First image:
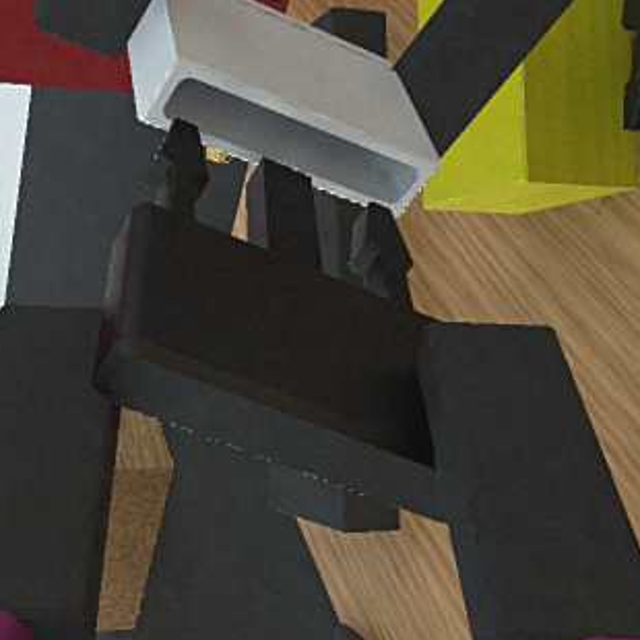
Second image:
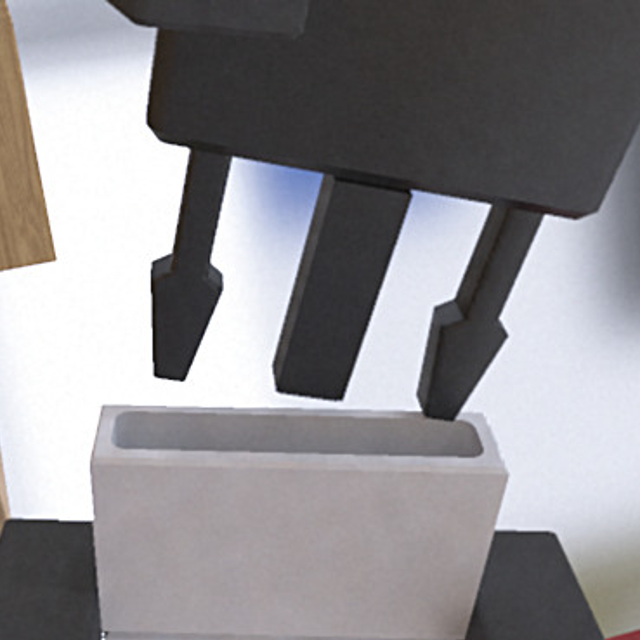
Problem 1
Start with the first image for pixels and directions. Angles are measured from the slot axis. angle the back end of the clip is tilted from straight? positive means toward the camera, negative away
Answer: +8°
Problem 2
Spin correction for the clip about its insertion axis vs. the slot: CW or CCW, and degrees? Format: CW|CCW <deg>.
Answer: CW 3
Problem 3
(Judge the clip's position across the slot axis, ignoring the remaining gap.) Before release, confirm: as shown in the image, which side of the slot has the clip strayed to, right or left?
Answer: Left
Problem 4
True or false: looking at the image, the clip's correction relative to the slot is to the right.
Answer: True
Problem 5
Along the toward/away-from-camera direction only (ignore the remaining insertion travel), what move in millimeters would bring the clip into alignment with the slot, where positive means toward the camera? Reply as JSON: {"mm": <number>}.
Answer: {"mm": 1.8}
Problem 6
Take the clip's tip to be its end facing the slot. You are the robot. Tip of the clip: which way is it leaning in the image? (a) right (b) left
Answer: a
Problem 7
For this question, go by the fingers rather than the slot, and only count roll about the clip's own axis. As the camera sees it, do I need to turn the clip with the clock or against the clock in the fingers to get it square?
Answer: against
